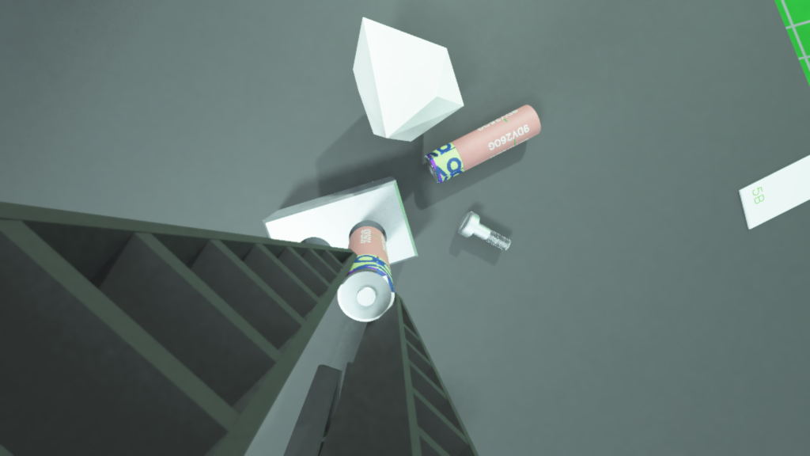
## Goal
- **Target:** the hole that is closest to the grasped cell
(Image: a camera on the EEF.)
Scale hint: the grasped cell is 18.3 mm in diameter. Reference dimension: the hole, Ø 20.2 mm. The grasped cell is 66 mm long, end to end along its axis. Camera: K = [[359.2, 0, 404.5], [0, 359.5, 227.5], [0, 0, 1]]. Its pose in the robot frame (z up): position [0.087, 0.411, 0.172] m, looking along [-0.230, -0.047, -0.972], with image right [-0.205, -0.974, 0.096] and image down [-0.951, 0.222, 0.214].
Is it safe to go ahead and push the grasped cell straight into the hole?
Yes. It's lined up and straight, so guide it straight in.
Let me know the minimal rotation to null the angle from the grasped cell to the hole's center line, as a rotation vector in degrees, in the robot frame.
[0, 0, 0]
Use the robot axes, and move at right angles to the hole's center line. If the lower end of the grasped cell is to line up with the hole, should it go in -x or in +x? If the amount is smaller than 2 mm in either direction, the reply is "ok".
ok
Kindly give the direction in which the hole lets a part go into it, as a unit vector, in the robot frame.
[0.00, 0.00, -1.00]
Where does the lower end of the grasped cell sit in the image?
(367, 243)
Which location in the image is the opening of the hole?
(367, 238)
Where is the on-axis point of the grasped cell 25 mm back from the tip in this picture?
(367, 258)
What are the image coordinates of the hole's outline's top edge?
(367, 220)
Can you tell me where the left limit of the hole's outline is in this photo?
(348, 239)
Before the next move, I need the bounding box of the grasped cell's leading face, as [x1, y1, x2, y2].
[349, 226, 385, 261]
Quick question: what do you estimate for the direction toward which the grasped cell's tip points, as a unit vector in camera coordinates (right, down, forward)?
[-0.10, -0.21, 0.97]
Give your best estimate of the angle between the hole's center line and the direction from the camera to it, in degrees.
14°
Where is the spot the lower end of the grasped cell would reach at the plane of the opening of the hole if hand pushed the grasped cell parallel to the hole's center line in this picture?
(367, 238)
